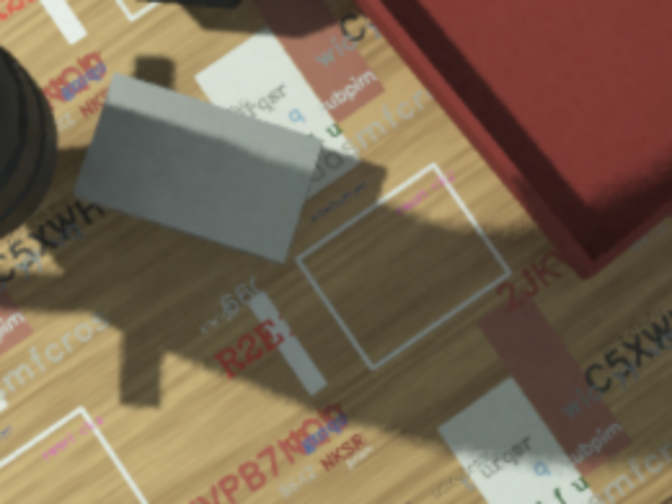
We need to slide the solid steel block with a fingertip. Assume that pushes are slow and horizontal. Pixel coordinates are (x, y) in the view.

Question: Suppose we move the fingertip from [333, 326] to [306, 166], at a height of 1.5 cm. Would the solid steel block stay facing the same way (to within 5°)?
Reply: No

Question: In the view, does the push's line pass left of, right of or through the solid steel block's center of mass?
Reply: Right of it

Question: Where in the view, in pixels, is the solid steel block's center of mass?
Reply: [200, 170]

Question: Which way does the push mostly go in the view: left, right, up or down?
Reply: up
